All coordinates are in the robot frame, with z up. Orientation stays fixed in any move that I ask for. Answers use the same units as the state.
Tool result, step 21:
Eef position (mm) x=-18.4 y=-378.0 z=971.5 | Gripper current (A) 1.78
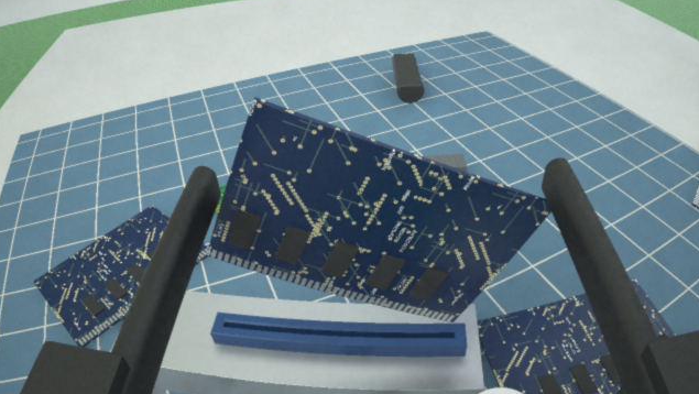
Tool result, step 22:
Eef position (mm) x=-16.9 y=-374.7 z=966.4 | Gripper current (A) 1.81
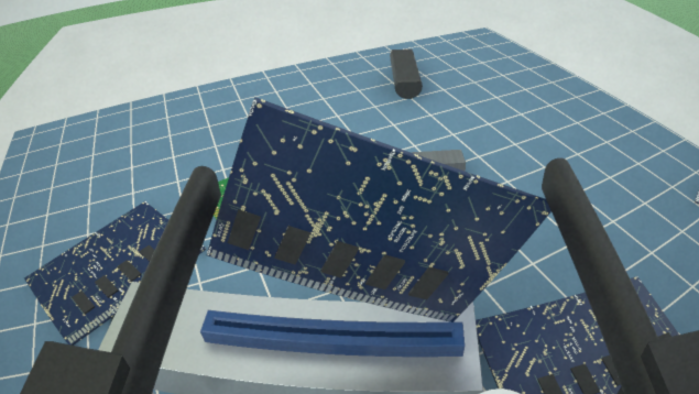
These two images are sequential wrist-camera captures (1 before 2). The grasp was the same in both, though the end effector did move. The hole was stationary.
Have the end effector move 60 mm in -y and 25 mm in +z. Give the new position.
x=-16.9 y=-434.7 z=991.4
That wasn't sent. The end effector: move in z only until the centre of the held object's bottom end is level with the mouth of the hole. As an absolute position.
x=-16.9 y=-374.7 z=945.6
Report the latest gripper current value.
1.81 A
